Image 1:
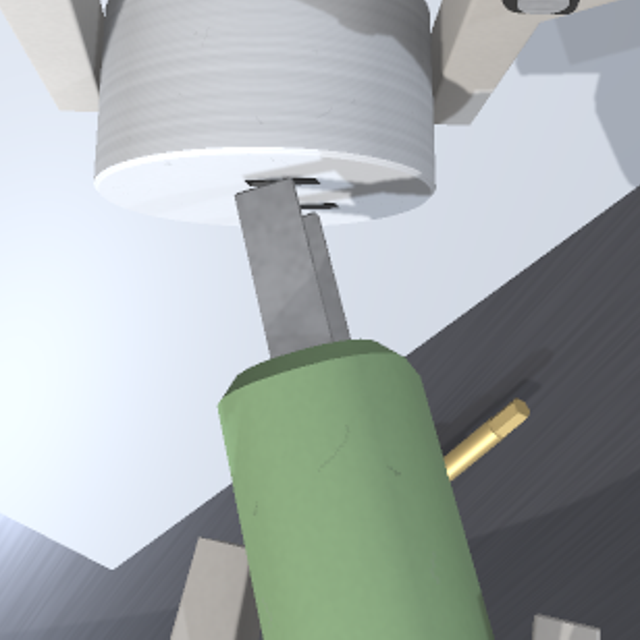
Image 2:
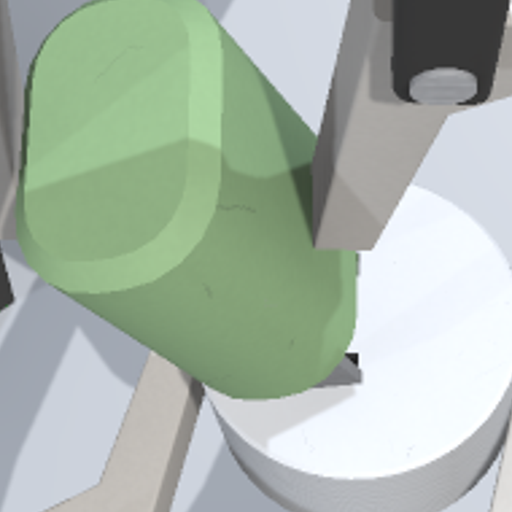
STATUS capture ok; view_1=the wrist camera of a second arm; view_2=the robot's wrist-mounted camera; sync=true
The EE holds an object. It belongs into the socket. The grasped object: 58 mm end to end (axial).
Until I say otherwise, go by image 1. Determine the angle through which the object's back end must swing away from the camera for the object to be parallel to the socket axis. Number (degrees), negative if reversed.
9
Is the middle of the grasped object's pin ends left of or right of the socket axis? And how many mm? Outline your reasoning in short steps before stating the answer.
Leading end at (278, 203), socket at (294, 195)
Gap along the axis ≈ 1.4 mm
Pushed straight in, it lands at (278, 191)
Its miss has a component of 16.0 px left
Scale that way ≈ 8.99 px/mm
Offset = 16.0 / 8.99 = 1.8 mm
Answer: Left, 1.8 mm
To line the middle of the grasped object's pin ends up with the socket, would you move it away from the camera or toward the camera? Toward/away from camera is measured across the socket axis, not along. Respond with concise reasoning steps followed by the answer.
Image 1: leading end at (278, 203), socket at (294, 195)
Image 2: leading end at (335, 326), socket at (325, 313)
Let g be the gap along the axis, d the offset away from image 1's camera, and s the offset to the right in image 1
s ≈ -1.8 mm
In image 1 it looks 1.0 mm out along the axis: 0.98 g + 0.22 d = 1.0
In image 2 it looks -1.7 mm out along the axis: 0.4 g + 0.84 d + 0.36 s = -1.7
Solving: g = 1.5 mm, d = -1.9 mm
Answer: Away
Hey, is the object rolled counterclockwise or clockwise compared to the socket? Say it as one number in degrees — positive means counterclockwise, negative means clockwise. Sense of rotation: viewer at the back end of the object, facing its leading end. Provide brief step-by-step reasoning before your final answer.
Across its leading end, its midline runs from (251, 212) to (305, 195)
Matched to the socket, that would run from (250, 211) to (305, 195)
So it's rolled about 1° counterclockwise
Answer: 1
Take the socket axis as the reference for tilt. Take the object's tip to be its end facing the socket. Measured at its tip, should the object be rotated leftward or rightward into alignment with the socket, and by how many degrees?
Rightward, 14°
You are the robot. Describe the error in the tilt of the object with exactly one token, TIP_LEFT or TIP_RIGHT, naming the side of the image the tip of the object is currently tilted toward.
TIP_LEFT
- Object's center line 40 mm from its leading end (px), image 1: (372, 593)
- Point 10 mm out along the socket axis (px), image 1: (293, 285)
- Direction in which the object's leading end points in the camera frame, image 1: [-0.22, -0.86, 0.47]
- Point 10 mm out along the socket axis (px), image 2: (318, 277)
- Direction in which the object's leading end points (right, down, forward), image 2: [0.41, 0.37, 0.84]
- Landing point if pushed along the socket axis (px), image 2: (336, 331)
